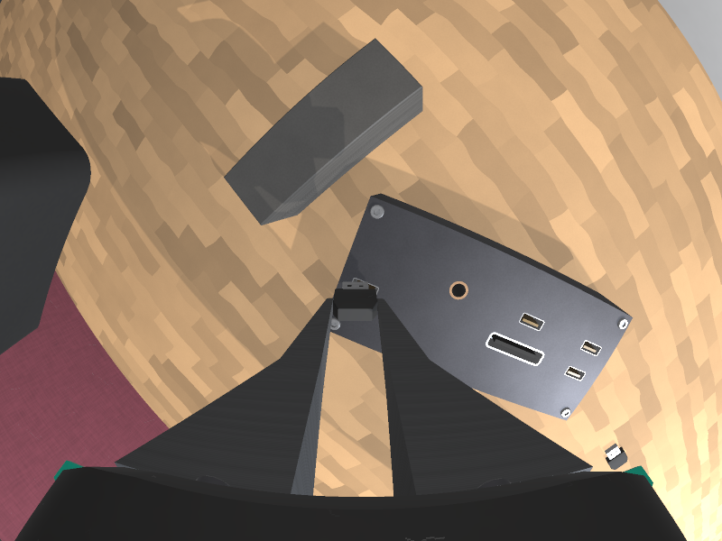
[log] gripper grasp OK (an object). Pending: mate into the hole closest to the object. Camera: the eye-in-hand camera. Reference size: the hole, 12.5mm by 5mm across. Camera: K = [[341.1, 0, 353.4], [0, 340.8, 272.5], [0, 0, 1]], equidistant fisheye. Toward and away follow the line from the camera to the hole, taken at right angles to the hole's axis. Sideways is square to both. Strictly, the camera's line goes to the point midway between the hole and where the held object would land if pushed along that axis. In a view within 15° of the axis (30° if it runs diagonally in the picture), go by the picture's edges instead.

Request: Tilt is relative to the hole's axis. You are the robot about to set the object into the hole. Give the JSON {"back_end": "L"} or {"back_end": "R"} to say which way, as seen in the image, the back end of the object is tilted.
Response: {"back_end": "R"}
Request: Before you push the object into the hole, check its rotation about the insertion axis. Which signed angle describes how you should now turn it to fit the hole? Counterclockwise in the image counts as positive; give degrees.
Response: -19°
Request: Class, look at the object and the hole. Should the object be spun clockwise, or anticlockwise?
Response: clockwise
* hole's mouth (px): [364, 287]
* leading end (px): [355, 285]
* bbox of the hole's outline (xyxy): [350, 278, 378, 297]
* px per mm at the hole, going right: 2.1
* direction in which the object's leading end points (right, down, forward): [0.01, -0.33, 0.94]
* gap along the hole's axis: 3.1 mm
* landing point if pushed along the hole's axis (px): [356, 284]
